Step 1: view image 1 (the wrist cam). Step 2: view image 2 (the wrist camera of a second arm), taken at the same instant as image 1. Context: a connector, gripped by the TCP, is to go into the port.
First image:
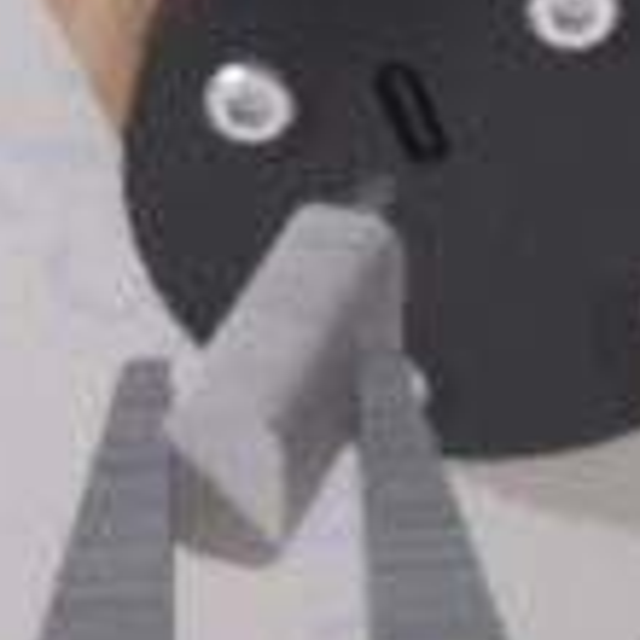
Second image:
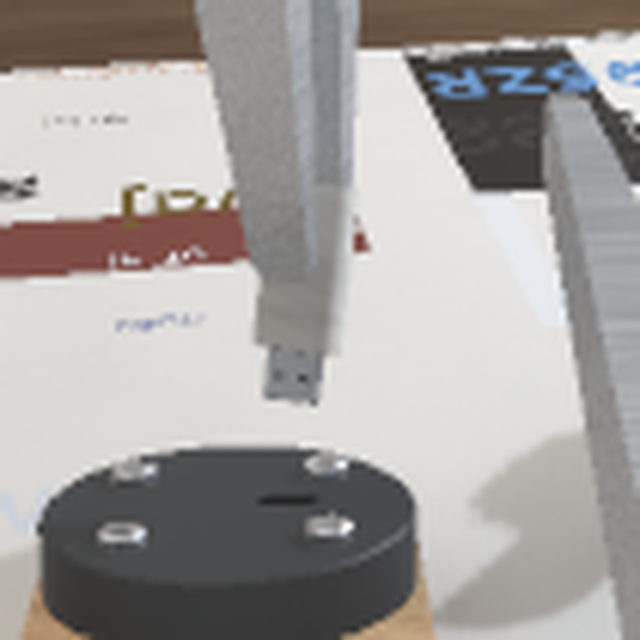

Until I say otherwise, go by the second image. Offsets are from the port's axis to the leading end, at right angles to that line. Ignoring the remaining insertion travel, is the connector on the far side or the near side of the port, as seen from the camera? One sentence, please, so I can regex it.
It is on the far side.

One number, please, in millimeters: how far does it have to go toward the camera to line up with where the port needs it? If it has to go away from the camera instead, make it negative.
+1.2 mm

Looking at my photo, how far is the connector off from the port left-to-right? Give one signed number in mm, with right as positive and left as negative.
+0.8 mm

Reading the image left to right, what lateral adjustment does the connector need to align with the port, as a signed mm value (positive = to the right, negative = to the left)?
-0.8 mm

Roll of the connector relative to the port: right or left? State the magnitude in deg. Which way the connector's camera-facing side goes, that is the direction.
left, 21°

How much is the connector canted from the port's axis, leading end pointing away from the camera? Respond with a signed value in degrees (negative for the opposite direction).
-14

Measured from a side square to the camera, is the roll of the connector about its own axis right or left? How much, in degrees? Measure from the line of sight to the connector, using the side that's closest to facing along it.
Can't tell exactly from this view: probably between 38° left and 10° right. A closer look or another angle would help.

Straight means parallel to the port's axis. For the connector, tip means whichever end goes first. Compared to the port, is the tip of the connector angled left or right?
Left.

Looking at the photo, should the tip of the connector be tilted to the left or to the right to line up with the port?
To the right.
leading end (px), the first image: (383, 225)
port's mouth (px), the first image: (411, 116)
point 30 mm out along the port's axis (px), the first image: (392, 384)
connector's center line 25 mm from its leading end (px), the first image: (251, 441)
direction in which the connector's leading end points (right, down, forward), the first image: [0.32, -0.56, 0.77]
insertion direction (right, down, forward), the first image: [0.05, -0.63, 0.78]
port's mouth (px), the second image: (287, 500)
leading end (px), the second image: (290, 401)
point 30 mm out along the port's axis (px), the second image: (281, 287)
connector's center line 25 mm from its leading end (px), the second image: (311, 218)
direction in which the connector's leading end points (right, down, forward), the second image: [-0.11, 0.99, -0.07]
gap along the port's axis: 13.7 mm
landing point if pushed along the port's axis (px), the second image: (293, 497)
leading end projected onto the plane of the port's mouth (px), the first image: (392, 112)
